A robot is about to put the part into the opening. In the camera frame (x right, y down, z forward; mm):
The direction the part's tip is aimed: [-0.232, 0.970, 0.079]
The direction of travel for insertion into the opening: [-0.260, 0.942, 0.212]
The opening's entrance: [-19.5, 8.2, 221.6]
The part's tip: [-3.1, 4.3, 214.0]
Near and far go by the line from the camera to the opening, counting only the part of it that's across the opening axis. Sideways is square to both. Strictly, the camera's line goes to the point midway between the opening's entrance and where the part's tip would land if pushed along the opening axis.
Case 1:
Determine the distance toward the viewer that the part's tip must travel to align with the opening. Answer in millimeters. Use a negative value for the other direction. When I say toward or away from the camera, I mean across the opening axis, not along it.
-6.4

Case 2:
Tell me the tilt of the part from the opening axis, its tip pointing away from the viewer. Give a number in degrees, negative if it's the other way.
-8

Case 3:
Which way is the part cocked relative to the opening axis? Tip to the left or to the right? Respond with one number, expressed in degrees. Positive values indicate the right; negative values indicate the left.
2

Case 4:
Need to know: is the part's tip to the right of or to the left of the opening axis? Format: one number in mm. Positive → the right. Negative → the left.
14.4
